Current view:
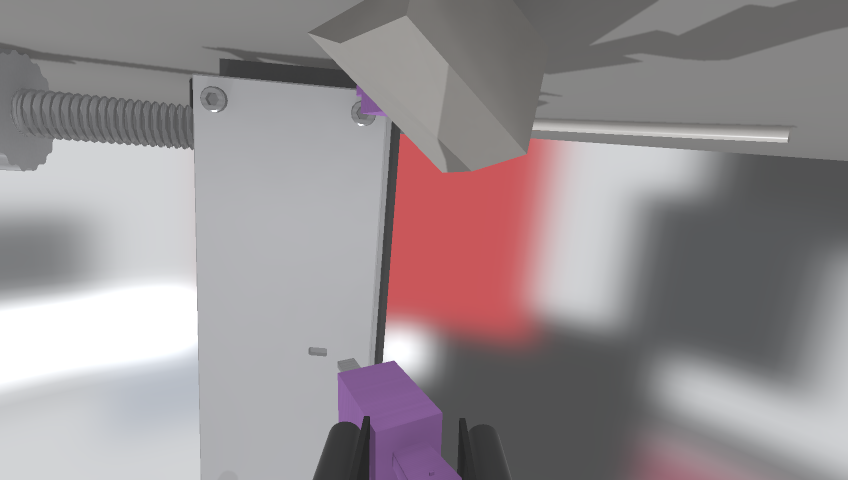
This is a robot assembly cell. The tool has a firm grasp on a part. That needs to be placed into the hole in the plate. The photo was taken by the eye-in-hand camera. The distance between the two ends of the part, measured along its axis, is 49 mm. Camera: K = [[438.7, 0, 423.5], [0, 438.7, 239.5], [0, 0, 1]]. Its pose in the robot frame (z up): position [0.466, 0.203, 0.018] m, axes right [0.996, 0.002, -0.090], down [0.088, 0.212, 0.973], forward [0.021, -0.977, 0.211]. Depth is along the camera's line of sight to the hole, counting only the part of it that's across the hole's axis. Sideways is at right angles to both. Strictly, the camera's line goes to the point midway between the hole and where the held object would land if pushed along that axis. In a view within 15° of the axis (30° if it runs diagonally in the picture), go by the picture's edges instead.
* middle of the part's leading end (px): (345, 362)
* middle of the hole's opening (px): (317, 351)
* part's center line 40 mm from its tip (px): (419, 467)
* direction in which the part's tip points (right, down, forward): [-0.47, -0.20, 0.86]
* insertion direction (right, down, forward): [0.00, -0.21, 0.98]
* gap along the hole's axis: 0.83 cm
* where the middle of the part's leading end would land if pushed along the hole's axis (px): (351, 347)
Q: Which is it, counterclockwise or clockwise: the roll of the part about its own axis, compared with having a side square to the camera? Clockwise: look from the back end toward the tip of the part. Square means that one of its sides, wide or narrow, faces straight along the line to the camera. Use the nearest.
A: clockwise
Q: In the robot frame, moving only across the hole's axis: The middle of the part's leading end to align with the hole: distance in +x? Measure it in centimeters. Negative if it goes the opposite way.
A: -0.88
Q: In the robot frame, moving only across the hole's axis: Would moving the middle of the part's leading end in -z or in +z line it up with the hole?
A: +z
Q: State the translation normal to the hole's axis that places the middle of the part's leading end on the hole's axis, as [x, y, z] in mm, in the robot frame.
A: [-8.8, 0.0, 2.0]
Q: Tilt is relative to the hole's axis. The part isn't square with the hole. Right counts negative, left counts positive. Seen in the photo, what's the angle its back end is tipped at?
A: -25.5°
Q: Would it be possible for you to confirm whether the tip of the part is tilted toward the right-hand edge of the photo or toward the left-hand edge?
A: It is tilted toward the left-hand edge.
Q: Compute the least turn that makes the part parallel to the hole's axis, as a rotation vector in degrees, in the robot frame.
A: [2, 0, 28]
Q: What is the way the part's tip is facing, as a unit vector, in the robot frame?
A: [-0.46, -0.89, 0.03]
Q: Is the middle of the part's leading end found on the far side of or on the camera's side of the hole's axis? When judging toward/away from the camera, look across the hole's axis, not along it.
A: camera's side
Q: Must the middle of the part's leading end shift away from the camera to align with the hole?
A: yes
